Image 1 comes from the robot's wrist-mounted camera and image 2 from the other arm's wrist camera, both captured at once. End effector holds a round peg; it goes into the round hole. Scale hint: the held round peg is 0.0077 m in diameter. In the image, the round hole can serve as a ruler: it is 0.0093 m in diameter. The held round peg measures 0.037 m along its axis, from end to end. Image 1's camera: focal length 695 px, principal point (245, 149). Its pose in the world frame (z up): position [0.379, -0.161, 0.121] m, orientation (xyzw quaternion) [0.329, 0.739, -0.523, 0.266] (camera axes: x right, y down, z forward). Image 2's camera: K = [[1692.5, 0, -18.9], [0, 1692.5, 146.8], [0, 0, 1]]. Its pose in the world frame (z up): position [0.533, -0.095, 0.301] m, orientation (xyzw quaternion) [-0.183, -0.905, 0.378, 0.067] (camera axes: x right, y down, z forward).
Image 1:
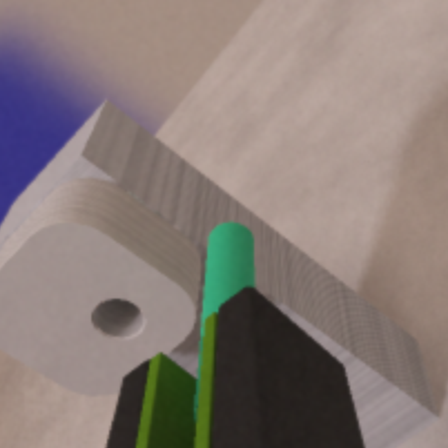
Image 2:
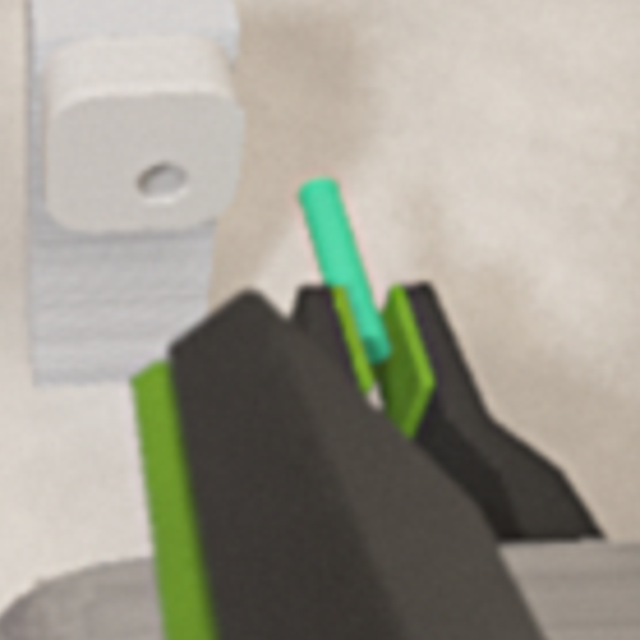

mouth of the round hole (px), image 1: (118, 319)
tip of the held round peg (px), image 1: (231, 241)
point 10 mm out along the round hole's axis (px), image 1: (108, 360)
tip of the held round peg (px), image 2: (318, 192)
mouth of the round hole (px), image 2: (162, 183)
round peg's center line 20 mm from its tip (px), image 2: (343, 275)
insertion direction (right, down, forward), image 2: [-0.06, -0.70, 0.71]
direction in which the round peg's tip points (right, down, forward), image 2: [-0.08, -0.70, 0.71]
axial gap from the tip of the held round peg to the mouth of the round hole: 2 mm
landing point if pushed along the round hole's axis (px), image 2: (316, 184)
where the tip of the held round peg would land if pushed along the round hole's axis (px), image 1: (231, 234)
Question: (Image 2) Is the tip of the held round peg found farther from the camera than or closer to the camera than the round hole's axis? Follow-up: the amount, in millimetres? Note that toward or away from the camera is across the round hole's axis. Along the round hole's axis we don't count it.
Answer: 9 mm farther
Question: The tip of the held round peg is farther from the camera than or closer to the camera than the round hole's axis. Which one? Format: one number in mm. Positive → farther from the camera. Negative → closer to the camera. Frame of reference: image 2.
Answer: 9
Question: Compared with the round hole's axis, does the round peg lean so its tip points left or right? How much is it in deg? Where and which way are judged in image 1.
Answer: 1° left
